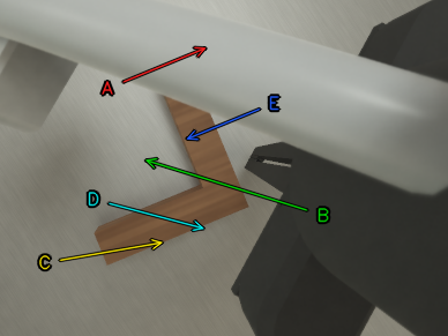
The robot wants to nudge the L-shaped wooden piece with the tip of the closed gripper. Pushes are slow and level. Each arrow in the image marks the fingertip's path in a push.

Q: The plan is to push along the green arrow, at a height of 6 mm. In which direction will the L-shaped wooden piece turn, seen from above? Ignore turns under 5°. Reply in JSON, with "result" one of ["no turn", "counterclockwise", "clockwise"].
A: {"result": "clockwise"}
